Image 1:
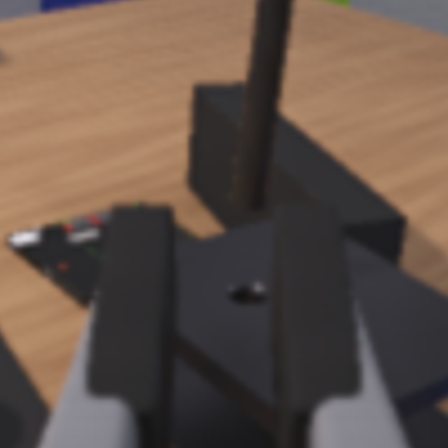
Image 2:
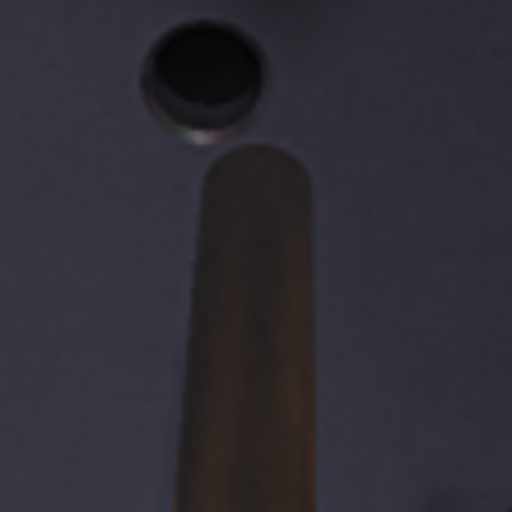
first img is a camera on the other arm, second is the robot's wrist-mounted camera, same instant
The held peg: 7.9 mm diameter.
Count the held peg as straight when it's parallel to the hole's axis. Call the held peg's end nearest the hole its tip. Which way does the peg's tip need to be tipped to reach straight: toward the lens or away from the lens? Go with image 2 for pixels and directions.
Away from the lens, by 3°.
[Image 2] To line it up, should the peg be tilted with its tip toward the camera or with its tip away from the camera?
Tilt it 3° with its tip away from the camera.
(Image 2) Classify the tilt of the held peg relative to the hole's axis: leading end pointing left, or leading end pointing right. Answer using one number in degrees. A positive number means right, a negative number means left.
0
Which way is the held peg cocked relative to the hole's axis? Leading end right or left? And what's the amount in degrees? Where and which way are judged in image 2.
0°
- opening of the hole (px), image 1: (248, 294)
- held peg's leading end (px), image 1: (248, 203)
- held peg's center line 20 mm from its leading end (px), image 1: (259, 119)
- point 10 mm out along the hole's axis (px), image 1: (251, 255)
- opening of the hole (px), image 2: (206, 82)
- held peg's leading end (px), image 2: (257, 196)
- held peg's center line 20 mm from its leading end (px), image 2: (251, 336)
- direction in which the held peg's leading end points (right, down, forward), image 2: [0.03, -0.50, 0.87]
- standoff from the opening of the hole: 21 mm
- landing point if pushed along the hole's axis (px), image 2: (261, 90)
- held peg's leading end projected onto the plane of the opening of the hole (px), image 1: (240, 285)
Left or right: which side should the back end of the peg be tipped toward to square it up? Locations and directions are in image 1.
Left
